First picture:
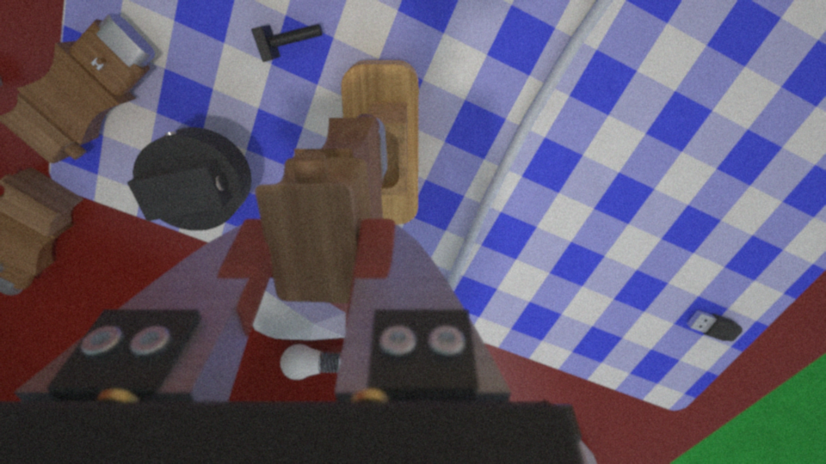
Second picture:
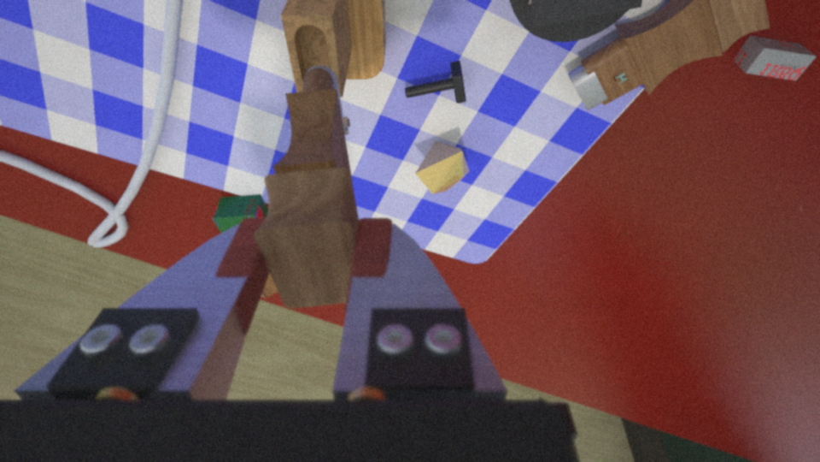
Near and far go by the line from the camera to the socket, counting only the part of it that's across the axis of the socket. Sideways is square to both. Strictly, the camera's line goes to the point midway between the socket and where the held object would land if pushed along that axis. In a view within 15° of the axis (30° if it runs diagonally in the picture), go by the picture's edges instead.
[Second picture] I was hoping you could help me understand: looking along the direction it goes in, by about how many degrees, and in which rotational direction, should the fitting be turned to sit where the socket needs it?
2.0° clockwise

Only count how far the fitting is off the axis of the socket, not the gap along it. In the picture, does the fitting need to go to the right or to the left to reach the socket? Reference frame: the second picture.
It needs to go to the left.

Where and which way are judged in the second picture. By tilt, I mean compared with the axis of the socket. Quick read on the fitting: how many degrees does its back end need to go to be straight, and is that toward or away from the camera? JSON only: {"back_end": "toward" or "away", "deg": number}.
{"back_end": "away", "deg": 2.5}

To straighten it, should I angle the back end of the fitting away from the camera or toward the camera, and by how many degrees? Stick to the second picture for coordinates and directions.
Away from the camera, 2.5 degrees

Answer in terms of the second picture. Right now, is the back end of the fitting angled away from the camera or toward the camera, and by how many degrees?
Toward the camera, 2.5 degrees

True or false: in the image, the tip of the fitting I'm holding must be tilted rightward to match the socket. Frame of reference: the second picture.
True

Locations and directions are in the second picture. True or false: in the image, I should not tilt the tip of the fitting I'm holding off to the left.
True

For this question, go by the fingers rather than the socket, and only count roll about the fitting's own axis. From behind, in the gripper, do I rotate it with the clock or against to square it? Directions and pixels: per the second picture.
with

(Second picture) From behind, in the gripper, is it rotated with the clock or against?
against

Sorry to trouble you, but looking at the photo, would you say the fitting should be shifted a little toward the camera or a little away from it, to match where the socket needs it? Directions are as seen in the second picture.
toward

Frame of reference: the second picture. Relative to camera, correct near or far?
Near
